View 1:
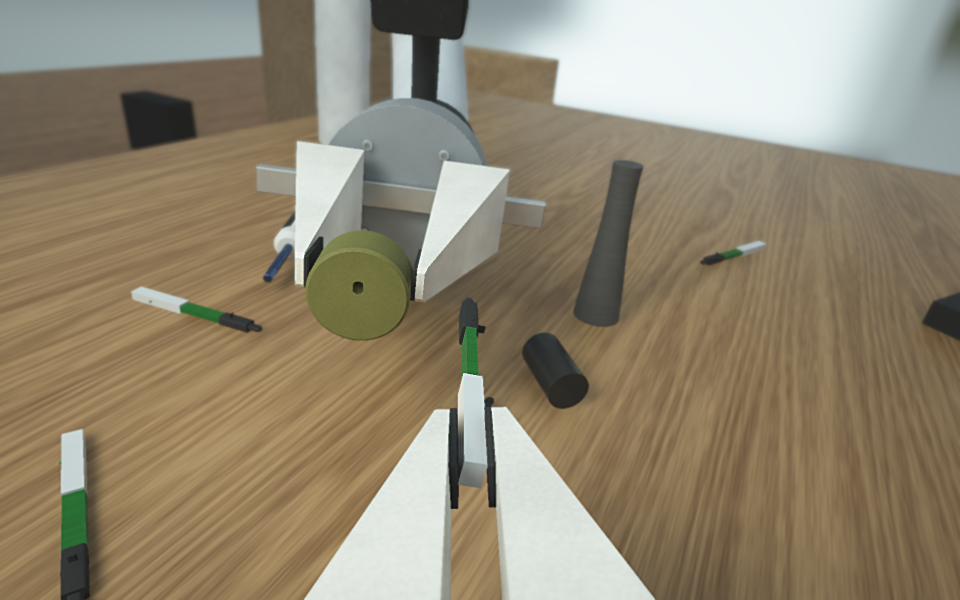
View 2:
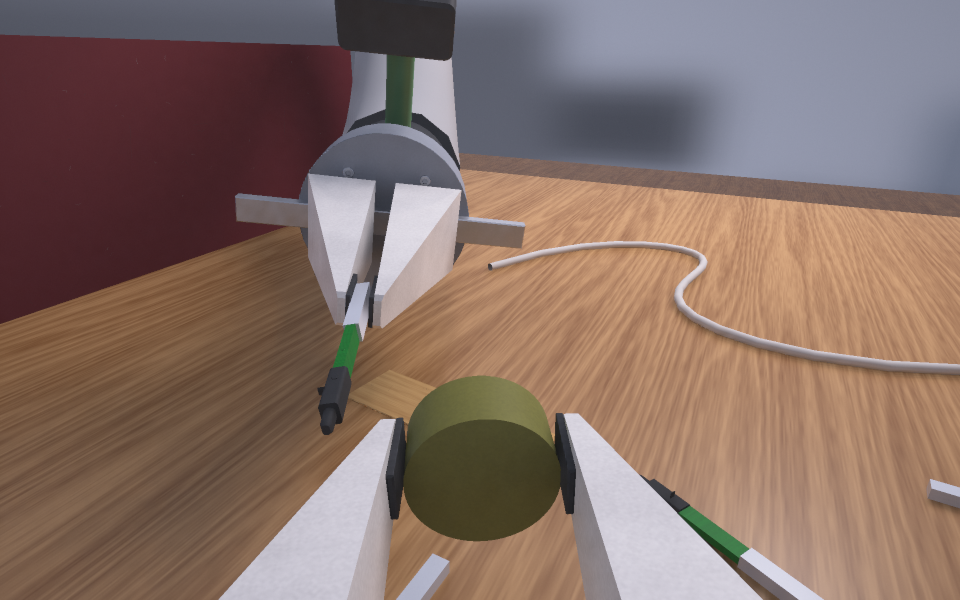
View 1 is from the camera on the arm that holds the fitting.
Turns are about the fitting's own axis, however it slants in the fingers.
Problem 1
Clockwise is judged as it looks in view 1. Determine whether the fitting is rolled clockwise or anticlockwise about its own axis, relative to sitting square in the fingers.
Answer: clockwise
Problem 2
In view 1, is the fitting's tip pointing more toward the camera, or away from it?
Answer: away
